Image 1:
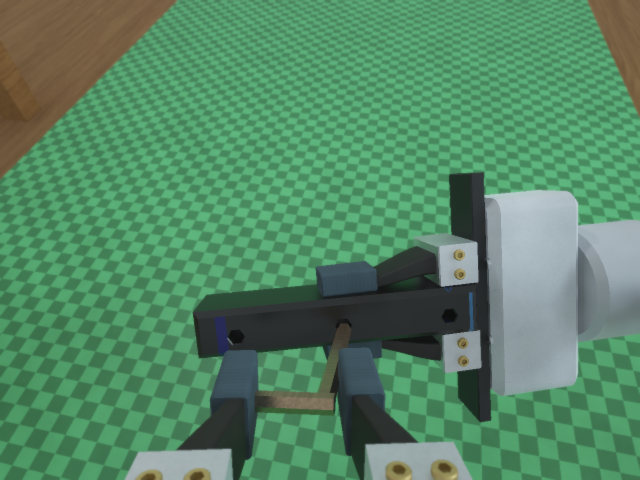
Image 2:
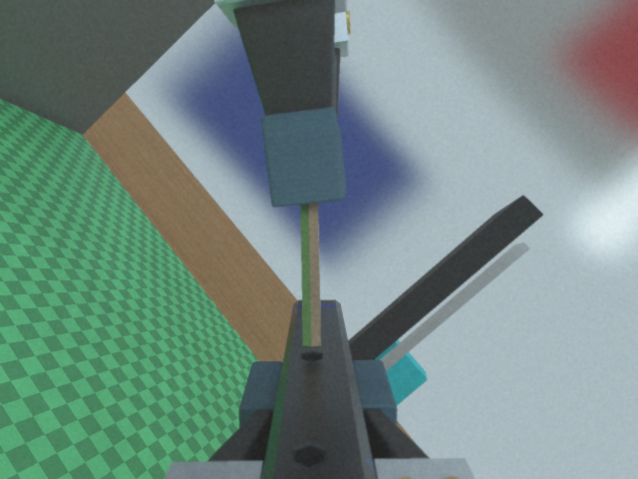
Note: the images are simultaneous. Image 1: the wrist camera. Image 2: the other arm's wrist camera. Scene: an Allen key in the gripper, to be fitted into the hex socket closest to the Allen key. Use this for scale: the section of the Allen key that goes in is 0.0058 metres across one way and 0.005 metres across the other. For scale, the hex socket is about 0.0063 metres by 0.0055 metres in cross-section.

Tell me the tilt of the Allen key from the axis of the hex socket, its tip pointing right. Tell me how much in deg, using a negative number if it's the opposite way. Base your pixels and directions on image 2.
0

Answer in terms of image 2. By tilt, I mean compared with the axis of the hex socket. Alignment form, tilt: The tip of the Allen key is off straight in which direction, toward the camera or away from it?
The tip is off straight by 12° toward the camera.

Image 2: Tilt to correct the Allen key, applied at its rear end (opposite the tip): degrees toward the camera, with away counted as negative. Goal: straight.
12°

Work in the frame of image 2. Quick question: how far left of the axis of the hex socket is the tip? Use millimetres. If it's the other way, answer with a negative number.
-0.1
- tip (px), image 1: (344, 329)
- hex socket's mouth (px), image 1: (343, 326)
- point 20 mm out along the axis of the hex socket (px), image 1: (349, 345)
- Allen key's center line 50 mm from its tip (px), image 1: (326, 393)
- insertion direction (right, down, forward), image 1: [-0.04, -0.14, 0.99]
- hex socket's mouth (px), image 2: (311, 356)
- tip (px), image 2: (312, 346)
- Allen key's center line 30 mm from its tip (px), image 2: (310, 239)
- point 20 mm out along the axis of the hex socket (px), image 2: (310, 286)
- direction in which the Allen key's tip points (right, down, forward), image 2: [0.02, 1.00, -0.07]
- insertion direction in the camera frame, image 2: [0.01, 0.99, 0.13]
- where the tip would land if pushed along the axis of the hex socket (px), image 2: (312, 356)
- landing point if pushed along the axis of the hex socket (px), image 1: (343, 326)
